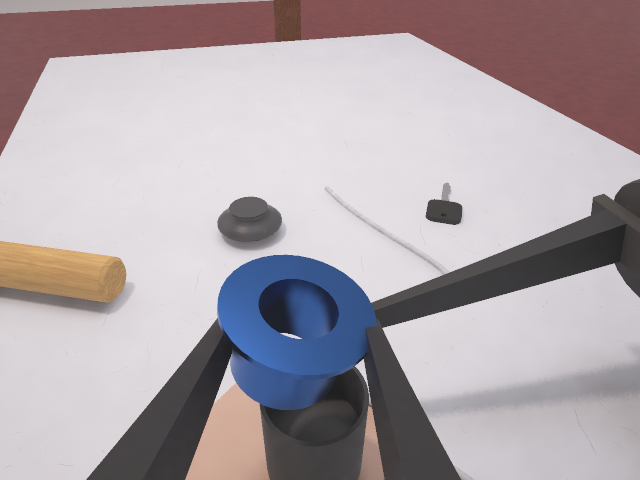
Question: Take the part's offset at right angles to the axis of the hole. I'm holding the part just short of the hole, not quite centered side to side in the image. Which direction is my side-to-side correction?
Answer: Rightward.

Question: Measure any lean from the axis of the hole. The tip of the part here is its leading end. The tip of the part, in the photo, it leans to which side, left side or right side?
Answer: left

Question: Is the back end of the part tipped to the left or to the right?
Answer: right

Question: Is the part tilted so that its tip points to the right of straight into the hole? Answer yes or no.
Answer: no
